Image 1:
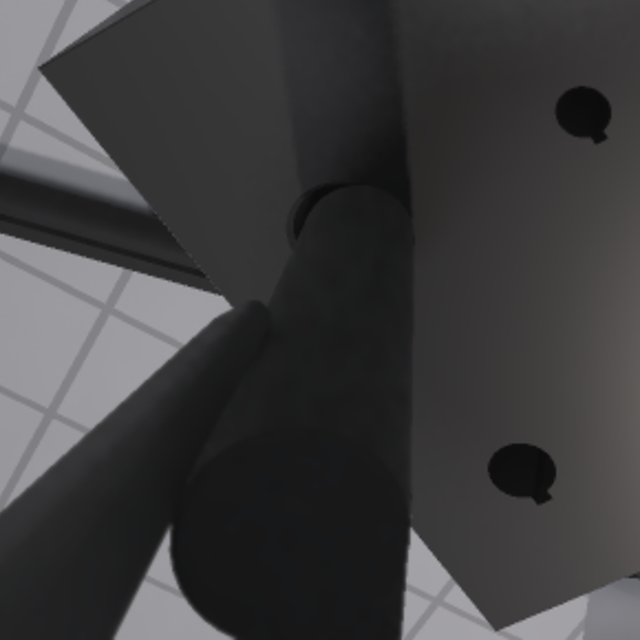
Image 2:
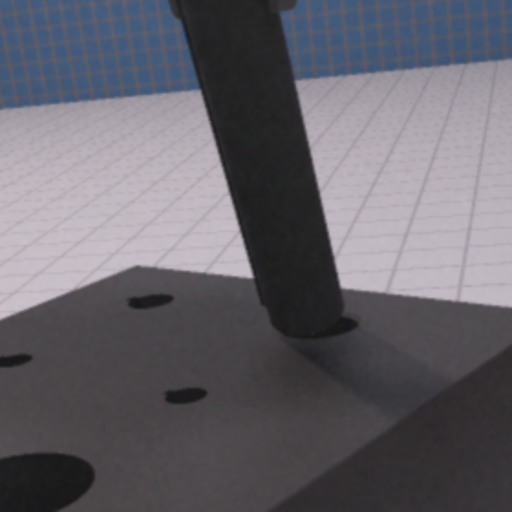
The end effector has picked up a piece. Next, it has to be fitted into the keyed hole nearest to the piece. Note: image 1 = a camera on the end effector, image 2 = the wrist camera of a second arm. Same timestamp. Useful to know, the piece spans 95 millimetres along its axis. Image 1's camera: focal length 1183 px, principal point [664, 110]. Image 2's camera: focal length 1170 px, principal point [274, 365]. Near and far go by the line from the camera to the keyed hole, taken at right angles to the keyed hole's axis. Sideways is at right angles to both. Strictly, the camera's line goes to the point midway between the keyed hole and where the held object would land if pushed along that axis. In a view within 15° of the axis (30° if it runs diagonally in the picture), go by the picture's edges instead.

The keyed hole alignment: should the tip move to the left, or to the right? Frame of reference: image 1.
Left

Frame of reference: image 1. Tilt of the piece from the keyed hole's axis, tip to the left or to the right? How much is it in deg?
Left, 3 deg

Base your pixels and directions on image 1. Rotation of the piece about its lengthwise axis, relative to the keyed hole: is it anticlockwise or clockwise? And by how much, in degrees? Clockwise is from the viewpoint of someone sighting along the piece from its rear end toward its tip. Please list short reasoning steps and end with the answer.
Across its tip, its midline runs from [315, 264] to [401, 211]
Matched to the keyed hole, that would run from [315, 264] to [401, 211]
So it's rolled about 0°
=> 0 deg

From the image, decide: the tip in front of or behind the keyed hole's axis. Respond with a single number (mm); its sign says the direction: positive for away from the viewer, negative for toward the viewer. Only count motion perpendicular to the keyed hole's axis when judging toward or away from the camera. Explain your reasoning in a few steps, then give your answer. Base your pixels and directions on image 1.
Image 1: tip at [359, 237], keyed hole at [345, 235]
Image 2: tip at [307, 313], keyed hole at [320, 324]
Let g be the gap along the axis, d the offset away from image 1's camera, and s the offset to the right in image 1
s ≈ 1.9 mm
In image 1 it looks -0.5 mm out along the axis: 0.54 g + 0.84 d - 0.01 s = -0.5
In image 2 it looks 2.6 mm out along the axis: 0.95 g + 0.31 d + 0.04 s = 2.6
Solving: g = 3.6 mm, d = -2.9 mm
=> -2.9

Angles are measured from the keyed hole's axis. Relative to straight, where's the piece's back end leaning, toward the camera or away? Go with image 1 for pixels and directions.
It's leaning toward the camera.

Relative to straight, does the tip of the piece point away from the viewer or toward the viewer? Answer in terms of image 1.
away
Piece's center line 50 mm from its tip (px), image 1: [335, 342]
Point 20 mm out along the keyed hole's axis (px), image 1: [305, 308]
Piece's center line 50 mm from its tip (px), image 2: [253, 96]
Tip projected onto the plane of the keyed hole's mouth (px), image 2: [309, 330]
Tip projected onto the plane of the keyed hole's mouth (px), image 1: [365, 225]
